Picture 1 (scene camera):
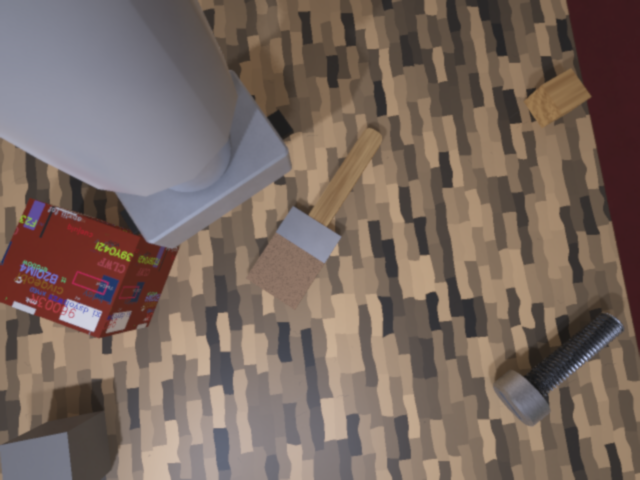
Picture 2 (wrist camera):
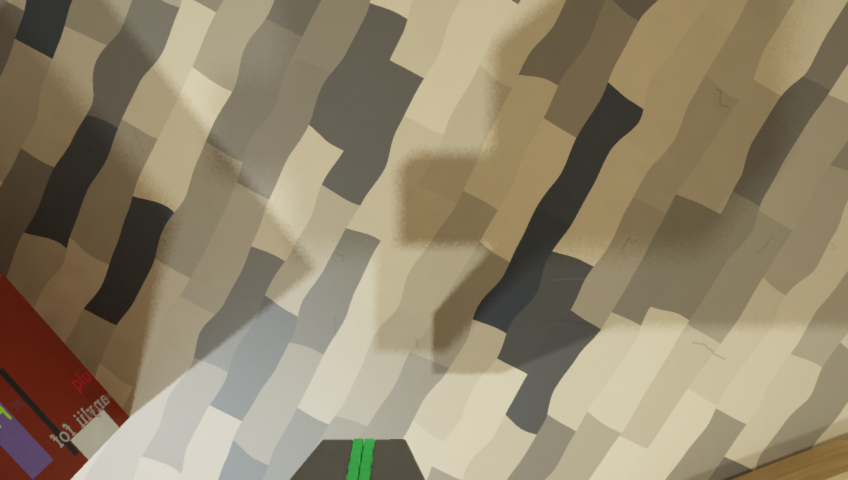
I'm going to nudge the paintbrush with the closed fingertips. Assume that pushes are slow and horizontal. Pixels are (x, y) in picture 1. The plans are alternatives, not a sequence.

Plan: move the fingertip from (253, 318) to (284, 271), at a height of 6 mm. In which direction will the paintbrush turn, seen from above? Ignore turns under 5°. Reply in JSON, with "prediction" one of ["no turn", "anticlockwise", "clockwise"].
{"prediction": "no turn"}

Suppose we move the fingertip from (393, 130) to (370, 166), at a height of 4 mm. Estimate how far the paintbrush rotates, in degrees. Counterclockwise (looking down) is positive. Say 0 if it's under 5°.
0

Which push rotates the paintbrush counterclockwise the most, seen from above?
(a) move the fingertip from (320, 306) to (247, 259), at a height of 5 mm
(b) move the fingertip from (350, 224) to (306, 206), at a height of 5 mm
(b)
